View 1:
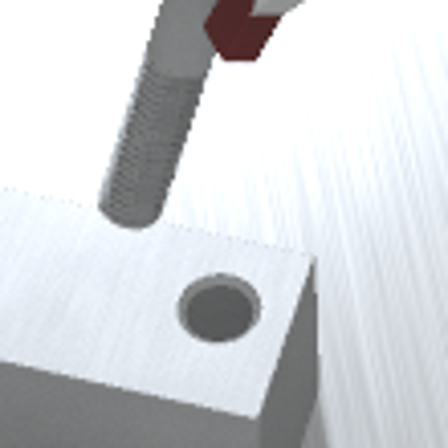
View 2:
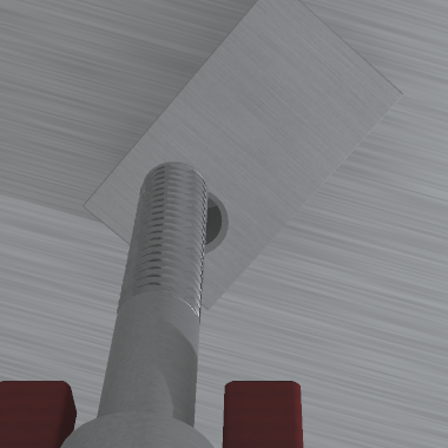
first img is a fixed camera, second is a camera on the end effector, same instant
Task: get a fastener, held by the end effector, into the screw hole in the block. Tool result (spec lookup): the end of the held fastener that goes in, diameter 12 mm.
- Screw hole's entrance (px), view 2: [193, 222]

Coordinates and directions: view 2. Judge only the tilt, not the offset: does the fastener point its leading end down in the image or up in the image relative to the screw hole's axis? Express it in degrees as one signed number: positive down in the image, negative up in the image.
-19

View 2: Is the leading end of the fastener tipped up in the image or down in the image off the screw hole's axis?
Up
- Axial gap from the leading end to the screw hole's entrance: 42.0 mm
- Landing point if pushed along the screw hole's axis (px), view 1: [142, 338]
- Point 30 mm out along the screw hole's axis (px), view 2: [182, 256]
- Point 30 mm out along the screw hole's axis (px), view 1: [212, 215]
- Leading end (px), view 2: [175, 189]

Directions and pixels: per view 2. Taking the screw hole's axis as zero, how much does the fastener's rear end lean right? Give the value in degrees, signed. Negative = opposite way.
1
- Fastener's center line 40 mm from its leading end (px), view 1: [182, 45]
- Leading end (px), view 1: [128, 207]

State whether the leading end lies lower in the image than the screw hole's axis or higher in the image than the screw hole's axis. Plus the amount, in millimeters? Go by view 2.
Higher, 15.6 mm

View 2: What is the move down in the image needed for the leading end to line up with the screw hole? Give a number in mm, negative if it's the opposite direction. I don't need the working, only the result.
15.6
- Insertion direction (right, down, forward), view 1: [-0.02, 0.64, 0.77]
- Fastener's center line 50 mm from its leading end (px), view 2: [150, 384]
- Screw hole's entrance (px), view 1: [219, 308]
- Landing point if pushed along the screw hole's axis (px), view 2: [193, 154]
